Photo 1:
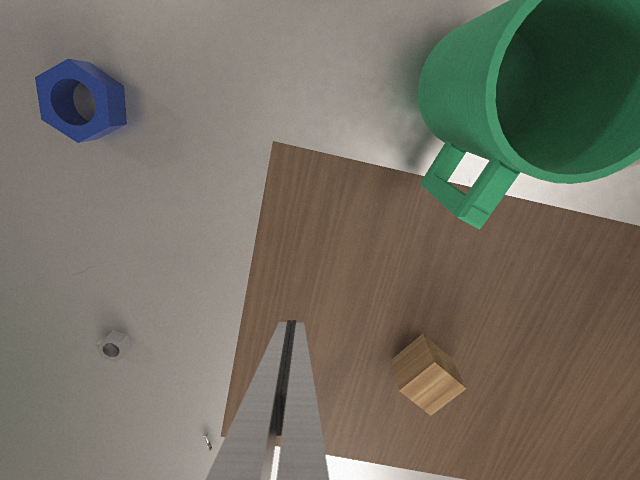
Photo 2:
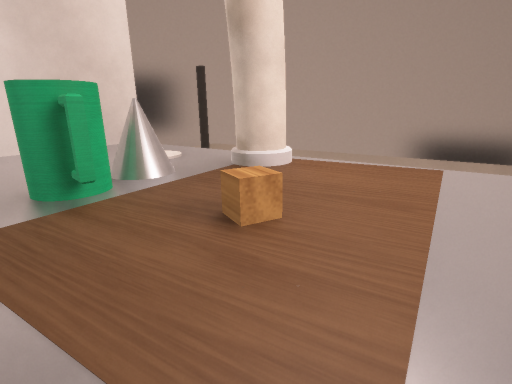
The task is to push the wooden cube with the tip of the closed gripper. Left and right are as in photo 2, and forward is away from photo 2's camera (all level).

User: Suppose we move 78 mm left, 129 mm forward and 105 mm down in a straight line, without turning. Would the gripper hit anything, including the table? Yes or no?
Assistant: Yes
